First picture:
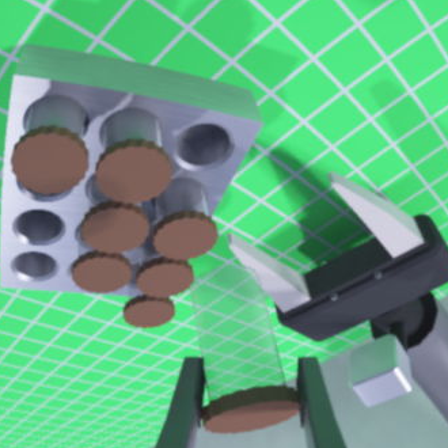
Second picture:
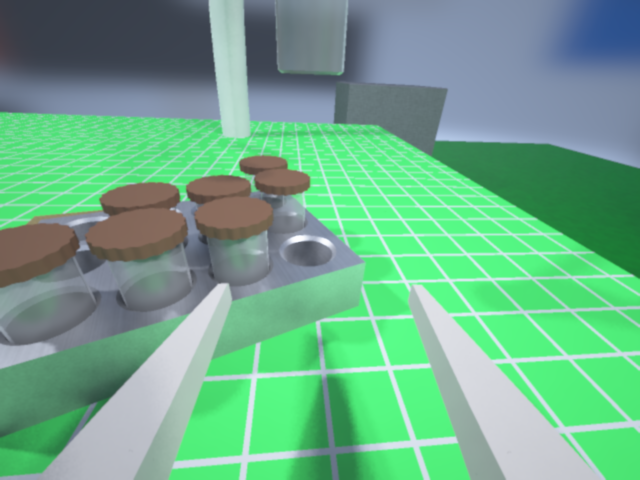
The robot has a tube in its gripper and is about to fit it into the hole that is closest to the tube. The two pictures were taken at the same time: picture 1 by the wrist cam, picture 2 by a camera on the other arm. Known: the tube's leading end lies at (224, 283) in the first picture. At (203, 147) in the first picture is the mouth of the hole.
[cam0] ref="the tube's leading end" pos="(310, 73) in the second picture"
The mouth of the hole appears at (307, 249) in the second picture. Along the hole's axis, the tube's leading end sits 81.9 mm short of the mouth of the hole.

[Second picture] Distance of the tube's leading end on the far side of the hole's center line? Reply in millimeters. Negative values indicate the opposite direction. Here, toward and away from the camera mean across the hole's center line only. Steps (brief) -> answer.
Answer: The second picture: tip at (310, 73), hole at (307, 249)
The first picture: tip at (224, 283), hole at (203, 147)
Let g be the gap along the axis, d the offset away from the second picture's camera, and s the offset to the right in the second picture
s ≈ -0.7 mm
In the second picture it looks 71.0 mm out along the axis: 0.84 g + 0.54 d = 71.0
In the first picture it looks 50.1 mm out along the axis: 0.64 g - 0.64 d - 0.42 s = 50.1
Solving: g = 81.9 mm, d = 4.1 mm
Answer: +4.1
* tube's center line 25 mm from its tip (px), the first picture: (237, 343)
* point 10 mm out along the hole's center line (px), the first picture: (206, 160)
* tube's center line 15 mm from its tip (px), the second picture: (311, 26)
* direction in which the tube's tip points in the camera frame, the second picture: [-0.03, 0.85, 0.53]
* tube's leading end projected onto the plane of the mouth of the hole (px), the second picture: (306, 245)
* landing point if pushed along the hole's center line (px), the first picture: (196, 144)
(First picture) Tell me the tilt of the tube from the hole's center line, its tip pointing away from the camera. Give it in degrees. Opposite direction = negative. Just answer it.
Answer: -1
